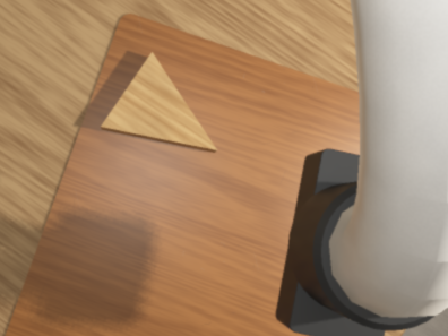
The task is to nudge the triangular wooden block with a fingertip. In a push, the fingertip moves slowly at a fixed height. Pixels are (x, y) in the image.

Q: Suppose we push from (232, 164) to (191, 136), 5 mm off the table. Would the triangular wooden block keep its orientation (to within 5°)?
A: Yes.
